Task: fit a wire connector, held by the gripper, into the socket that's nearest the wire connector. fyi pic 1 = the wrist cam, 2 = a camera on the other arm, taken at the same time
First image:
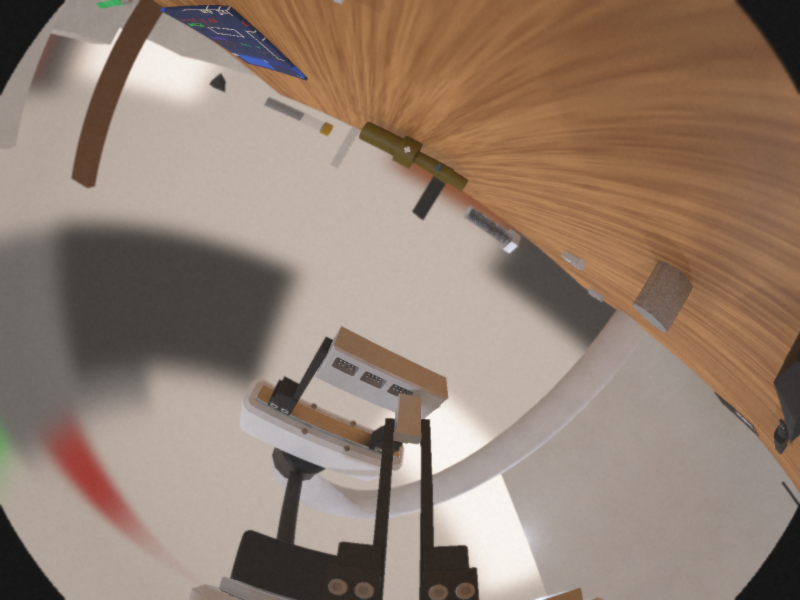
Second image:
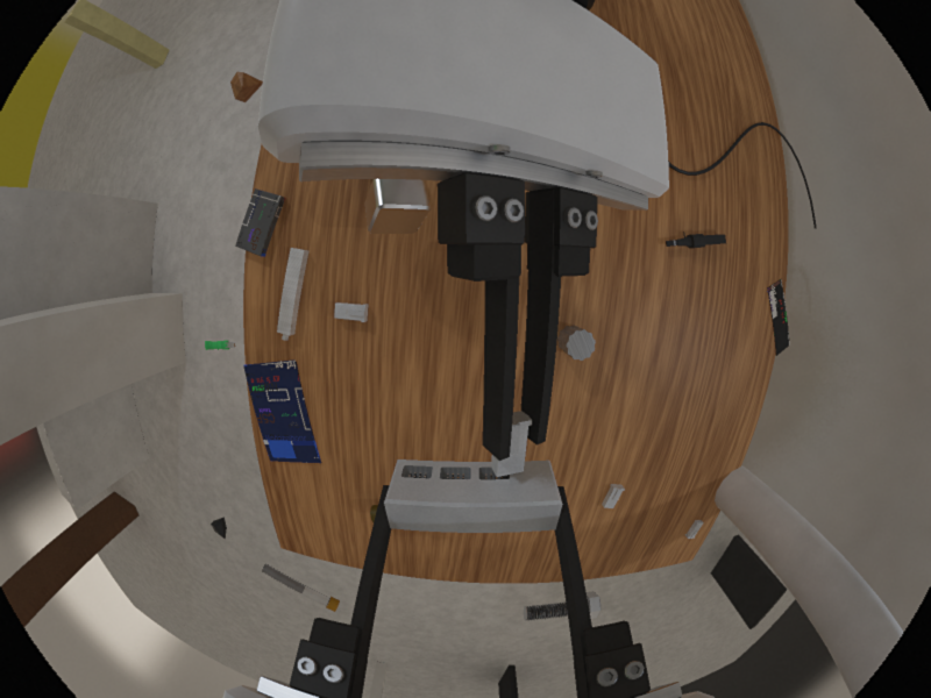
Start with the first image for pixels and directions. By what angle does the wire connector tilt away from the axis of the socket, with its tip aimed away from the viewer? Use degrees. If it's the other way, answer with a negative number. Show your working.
If it were straight, the wire connector would be seen about 50° from end-on
It's seen about 49° from end-on
Its rear end leans 50 - 49 = 1° toward the viewer, so its tip points away from the viewer
=> 1

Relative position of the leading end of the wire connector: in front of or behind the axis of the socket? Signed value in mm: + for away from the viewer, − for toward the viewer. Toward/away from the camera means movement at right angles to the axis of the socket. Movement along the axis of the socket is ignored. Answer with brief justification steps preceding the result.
The first image: tip at (408, 399), socket at (400, 392)
The second image: tip at (507, 469), socket at (494, 473)
Let g be the gap along the axis, d the offset away from the first image's camera, and s the offset to the right in the first image
s ≈ 4.2 mm
In the first image it looks 3.1 mm out along the axis: 0.75 g + 0.66 d - 0.01 s = 3.1
In the second image it looks 1.6 mm out along the axis: 0.74 g - 0.55 d + 0.38 s = 1.6
Solving: g = 1.9 mm, d = 2.6 mm
=> 2.6

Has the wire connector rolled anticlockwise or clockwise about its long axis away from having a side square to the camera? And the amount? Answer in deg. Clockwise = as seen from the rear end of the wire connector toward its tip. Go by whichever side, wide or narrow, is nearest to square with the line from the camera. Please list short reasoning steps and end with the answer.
Across its tip, its midline runs from (397, 396) to (419, 401)
Square to the camera, that would run from (397, 398) to (419, 399)
So it's rolled about 16° clockwise
=> clockwise, 16°

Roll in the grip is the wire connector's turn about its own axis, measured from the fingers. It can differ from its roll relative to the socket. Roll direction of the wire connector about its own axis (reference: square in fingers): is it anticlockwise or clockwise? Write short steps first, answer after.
Across its tip, its midline runs from (397, 396) to (419, 401)
Square in the fingers, that would run from (397, 398) to (419, 399)
So it's rolled about 16° clockwise
=> clockwise

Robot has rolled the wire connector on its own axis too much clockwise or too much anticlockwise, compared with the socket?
anticlockwise

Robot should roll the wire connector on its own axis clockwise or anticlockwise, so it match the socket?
clockwise
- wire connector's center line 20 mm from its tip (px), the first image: (407, 432)
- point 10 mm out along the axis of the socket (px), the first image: (399, 408)
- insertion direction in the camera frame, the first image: [0.05, -0.49, 0.87]
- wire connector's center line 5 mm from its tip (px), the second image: (508, 459)
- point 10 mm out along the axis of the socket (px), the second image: (495, 453)
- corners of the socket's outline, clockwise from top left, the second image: (478, 467), (508, 467), (510, 479), (478, 479)
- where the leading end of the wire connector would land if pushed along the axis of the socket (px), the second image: (507, 473)
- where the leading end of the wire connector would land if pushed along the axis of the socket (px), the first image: (408, 396)

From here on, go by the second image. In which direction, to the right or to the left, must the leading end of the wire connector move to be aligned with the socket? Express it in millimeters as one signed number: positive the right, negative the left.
-4.9

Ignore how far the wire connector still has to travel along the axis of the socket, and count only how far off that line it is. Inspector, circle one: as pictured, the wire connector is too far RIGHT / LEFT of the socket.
Right
